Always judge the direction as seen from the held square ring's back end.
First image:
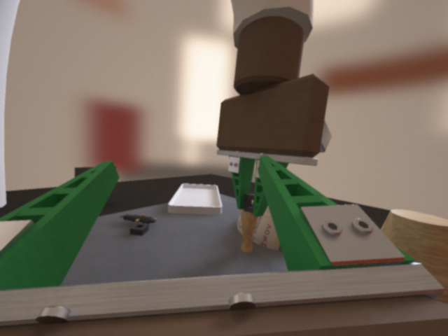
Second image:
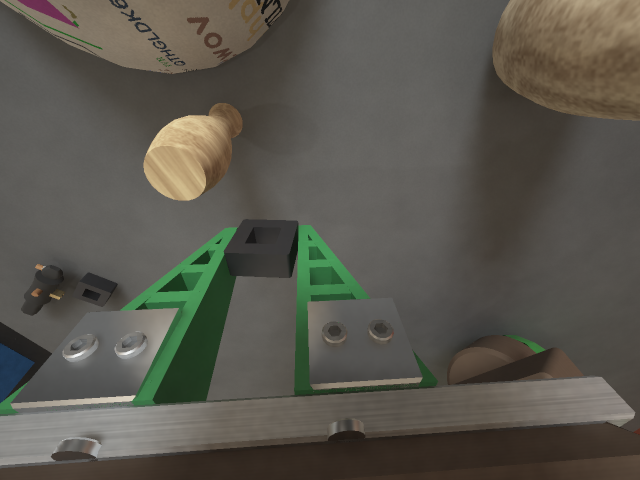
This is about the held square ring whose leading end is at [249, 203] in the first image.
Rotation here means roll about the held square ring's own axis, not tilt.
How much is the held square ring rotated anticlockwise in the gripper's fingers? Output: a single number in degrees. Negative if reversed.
-8
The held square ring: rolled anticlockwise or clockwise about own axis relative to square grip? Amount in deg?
Clockwise, 8°
